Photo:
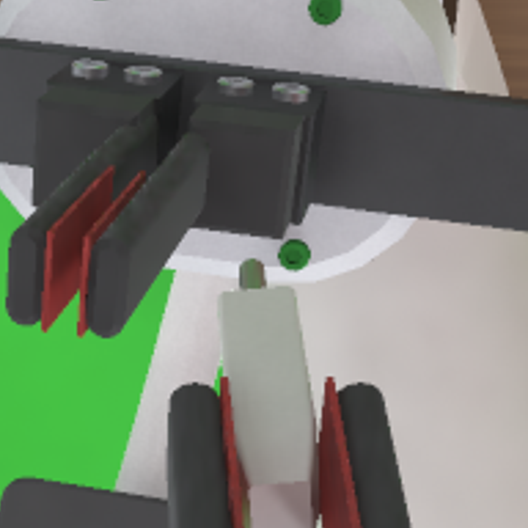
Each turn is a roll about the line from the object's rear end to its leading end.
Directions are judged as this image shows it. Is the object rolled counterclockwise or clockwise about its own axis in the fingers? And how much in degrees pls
6.8° counterclockwise
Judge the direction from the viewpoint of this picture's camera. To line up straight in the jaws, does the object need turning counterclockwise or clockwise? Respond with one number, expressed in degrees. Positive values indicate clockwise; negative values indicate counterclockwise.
6.8
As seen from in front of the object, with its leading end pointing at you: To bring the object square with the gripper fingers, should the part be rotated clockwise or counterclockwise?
counterclockwise
